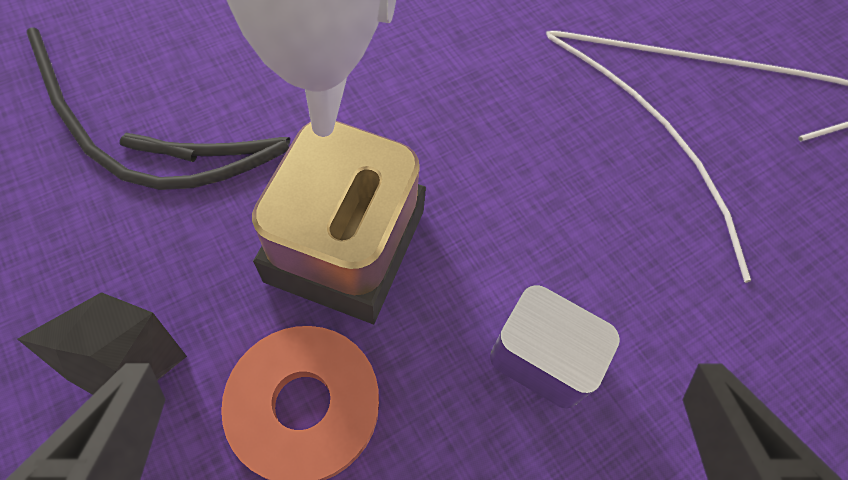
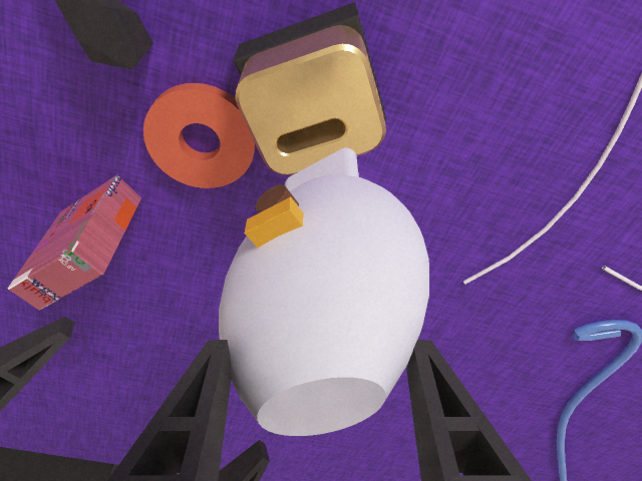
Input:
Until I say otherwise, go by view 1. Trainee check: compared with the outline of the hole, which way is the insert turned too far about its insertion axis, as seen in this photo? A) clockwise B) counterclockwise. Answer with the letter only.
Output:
B

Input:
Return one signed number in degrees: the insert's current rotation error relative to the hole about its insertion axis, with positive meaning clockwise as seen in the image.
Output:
-13

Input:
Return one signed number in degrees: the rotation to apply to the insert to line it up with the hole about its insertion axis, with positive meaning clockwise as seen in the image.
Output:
13

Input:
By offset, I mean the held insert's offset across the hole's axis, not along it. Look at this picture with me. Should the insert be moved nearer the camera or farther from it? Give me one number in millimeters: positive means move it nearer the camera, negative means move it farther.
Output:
+9.1 mm

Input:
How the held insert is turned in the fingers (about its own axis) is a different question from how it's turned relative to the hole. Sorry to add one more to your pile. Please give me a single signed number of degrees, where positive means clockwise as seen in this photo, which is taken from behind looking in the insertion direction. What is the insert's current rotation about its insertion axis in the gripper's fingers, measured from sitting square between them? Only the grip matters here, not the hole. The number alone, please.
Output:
-31

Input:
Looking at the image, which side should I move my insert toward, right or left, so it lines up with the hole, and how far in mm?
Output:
Right, 3.6 mm
